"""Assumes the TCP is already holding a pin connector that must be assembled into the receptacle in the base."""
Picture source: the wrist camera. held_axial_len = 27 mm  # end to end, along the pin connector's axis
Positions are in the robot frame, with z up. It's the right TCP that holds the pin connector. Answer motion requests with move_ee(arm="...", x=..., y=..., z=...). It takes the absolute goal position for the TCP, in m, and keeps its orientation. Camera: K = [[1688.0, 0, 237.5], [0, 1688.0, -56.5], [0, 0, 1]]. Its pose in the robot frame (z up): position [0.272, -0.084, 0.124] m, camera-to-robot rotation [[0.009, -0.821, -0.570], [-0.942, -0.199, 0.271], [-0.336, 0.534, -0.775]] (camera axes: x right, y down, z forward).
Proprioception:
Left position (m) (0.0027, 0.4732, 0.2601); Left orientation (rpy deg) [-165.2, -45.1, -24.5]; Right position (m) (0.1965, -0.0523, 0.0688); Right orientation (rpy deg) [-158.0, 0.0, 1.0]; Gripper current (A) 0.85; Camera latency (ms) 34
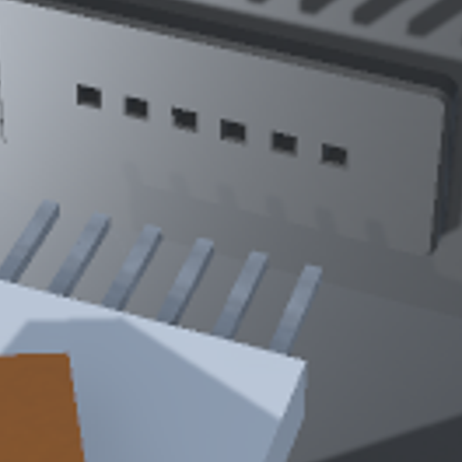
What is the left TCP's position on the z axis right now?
0.2601 m
